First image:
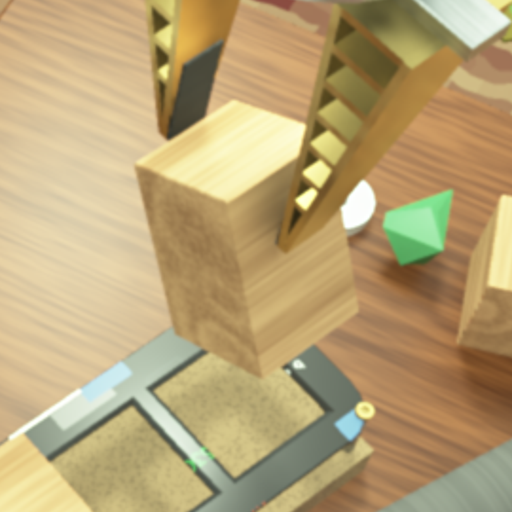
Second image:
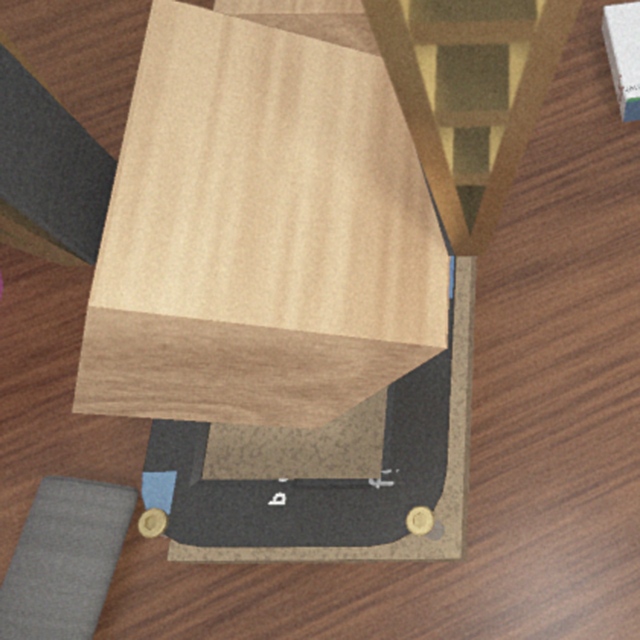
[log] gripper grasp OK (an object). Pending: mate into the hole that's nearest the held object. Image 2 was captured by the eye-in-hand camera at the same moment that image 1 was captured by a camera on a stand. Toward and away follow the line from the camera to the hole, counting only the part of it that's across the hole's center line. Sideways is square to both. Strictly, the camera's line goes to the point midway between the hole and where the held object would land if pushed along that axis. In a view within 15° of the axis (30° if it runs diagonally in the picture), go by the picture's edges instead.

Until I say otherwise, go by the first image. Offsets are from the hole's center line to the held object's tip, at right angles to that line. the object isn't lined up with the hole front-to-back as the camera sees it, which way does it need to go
back, away from the camera
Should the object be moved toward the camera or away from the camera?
away from the camera
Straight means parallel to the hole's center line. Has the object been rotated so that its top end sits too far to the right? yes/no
no
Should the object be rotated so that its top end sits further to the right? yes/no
yes
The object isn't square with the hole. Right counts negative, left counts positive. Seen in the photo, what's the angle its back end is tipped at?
24°
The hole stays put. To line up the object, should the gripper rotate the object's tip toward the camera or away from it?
Rotate the tip 17° away from the camera.
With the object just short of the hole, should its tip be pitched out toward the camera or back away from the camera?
Back away from the camera
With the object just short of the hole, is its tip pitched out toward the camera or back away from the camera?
Out toward the camera
